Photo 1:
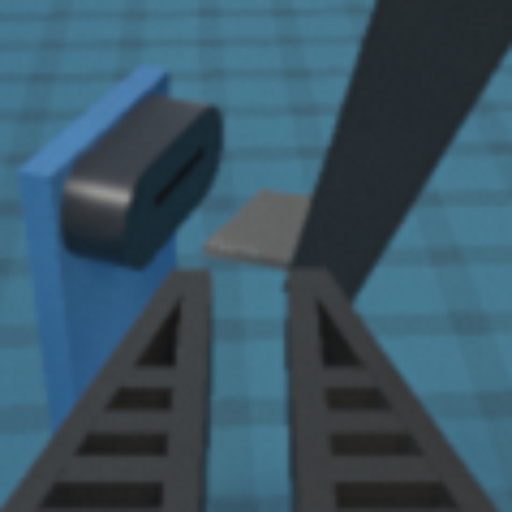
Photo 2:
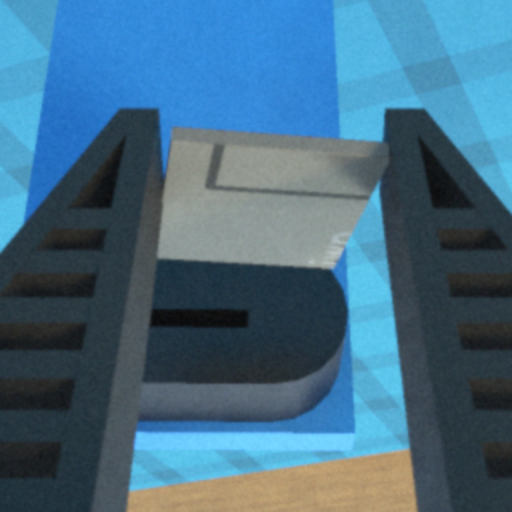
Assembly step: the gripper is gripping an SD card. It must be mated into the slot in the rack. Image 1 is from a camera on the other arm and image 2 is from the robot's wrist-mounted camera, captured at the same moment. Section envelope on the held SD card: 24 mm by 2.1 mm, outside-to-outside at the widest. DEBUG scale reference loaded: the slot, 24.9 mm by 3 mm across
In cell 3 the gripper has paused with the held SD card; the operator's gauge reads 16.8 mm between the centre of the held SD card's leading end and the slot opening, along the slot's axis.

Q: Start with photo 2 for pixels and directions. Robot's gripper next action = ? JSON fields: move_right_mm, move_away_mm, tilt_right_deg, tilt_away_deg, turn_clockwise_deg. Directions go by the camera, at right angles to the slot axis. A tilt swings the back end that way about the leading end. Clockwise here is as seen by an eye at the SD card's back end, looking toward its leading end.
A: {"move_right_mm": -11.8, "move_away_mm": 0.3, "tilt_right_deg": -7, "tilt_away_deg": 7, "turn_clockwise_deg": 0}

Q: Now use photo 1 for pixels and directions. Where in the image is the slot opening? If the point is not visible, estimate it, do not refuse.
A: (180, 175)

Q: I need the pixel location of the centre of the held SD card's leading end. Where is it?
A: (233, 220)

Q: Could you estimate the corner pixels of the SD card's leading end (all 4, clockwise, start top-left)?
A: (202, 245), (261, 188), (262, 197), (203, 254)

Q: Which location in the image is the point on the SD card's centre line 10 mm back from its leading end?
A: (277, 228)

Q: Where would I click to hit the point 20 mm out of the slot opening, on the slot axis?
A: (269, 193)

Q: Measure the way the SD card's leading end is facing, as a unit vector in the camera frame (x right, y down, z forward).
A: [-0.87, -0.16, 0.46]

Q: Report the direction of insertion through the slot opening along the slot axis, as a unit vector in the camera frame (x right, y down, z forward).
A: [-0.93, -0.20, 0.30]

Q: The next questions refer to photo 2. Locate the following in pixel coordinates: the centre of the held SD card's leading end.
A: (244, 256)

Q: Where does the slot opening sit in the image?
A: (162, 317)

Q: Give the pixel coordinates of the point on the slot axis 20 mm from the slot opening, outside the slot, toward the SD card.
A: (154, 247)

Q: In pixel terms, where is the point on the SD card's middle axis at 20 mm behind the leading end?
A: (266, 190)

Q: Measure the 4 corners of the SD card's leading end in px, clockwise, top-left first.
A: (154, 243), (333, 254), (333, 268), (153, 258)

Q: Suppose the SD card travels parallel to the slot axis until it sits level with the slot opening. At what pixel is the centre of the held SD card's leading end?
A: (244, 314)

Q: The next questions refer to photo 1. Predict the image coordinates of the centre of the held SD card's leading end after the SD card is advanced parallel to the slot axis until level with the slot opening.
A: (156, 204)

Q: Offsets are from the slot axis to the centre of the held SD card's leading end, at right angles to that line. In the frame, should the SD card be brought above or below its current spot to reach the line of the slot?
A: Above

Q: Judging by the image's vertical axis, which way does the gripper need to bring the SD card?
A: Up

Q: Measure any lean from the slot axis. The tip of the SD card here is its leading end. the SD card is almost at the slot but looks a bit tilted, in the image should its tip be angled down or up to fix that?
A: its tip should be angled up.

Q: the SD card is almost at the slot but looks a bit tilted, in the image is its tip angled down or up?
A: its tip is angled down.
